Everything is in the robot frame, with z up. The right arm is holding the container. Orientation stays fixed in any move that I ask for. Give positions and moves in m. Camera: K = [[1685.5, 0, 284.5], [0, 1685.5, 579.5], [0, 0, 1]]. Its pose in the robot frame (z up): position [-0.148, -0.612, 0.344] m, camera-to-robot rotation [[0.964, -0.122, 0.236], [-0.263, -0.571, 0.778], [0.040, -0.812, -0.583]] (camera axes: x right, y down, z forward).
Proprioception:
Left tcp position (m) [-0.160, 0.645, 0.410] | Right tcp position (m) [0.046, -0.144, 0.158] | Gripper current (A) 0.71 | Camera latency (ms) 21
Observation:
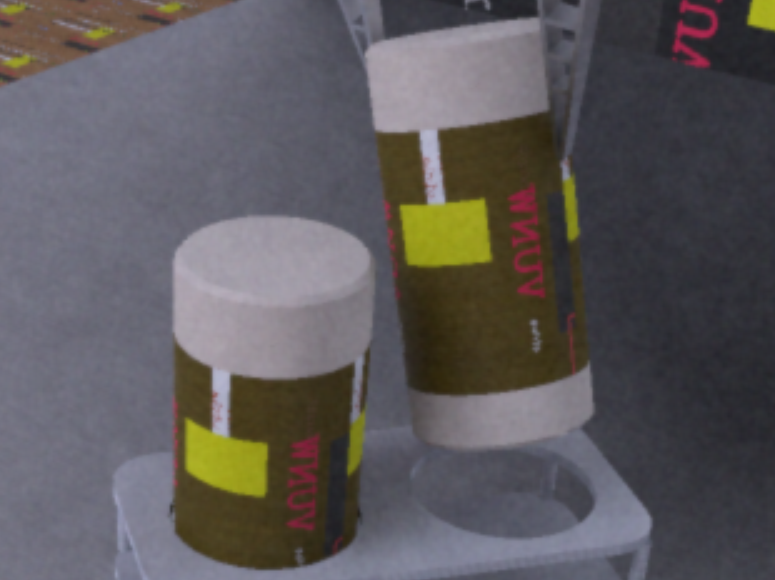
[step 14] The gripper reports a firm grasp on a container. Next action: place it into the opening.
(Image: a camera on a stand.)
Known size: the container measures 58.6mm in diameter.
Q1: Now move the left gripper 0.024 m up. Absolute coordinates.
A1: [-0.160, 0.645, 0.434]
